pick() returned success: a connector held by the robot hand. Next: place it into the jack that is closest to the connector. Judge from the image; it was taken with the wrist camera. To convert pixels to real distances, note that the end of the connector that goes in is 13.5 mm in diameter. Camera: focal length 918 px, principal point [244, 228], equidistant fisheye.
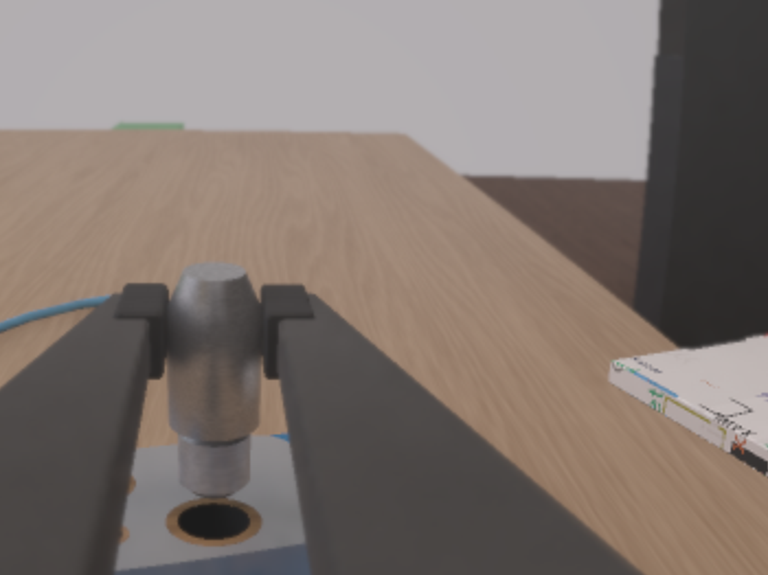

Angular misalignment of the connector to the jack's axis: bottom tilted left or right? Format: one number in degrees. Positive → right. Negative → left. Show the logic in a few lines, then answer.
Bottom at [214, 486]
30 mm back along its center line: [214, 338]
If it were straight, that would be at [214, 336]
The difference has a component of 0.1 px right
At about 5.68 px/mm, that's 0.1 / 5.68 = 0.0 mm
Its rear end leans asin(0.0 / 30) = 0° that way
Final answer: 0
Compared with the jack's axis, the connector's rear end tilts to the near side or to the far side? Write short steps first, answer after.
If it were straight, the connector would be seen about 61° from end-on
It's seen about 59° from end-on
Its rear end leans 61 - 59 = 2° to the near side, so its bottom points to the far side
Final answer: Near side
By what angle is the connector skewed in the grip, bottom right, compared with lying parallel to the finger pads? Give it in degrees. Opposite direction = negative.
0
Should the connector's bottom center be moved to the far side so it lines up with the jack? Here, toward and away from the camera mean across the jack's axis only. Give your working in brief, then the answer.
Bottom at [214, 486], jack at [213, 521]
Gap along the axis ≈ 5.5 mm
Pushed straight in, it lands at [214, 511]
Its miss has a component of 10.0 px to the far side
Scale that way ≈ 2.64 px/mm
Offset = 10.0 / 2.64 = 3.8 mm
Final answer: No
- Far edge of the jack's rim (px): [213, 503]
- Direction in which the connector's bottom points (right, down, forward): [-0.01, 0.97, 0.25]
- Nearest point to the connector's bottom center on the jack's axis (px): [213, 495]
